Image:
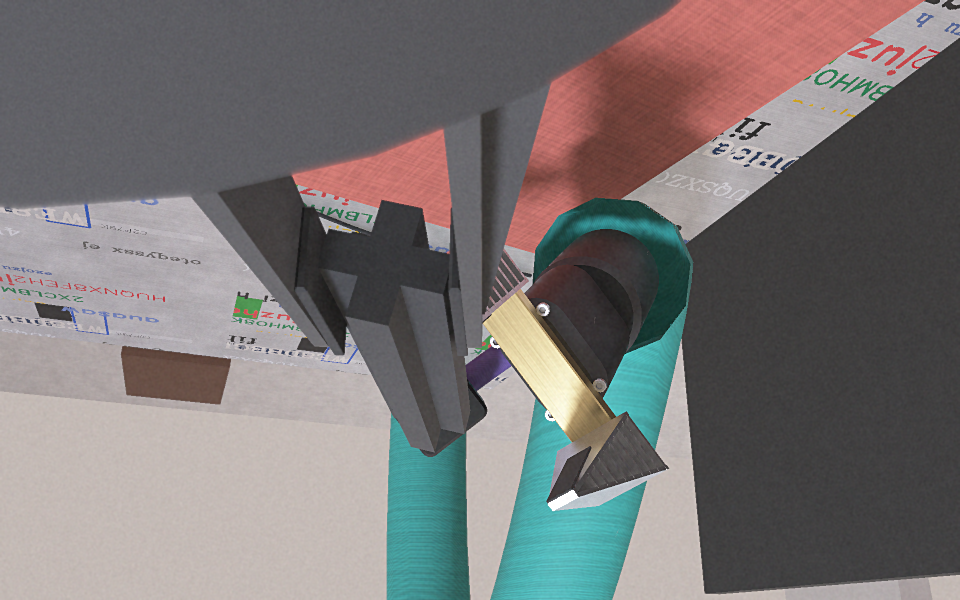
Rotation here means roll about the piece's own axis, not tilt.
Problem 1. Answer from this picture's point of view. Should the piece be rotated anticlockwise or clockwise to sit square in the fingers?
Anticlockwise
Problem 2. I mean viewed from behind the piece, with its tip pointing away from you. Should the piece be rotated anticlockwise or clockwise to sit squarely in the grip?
Anticlockwise
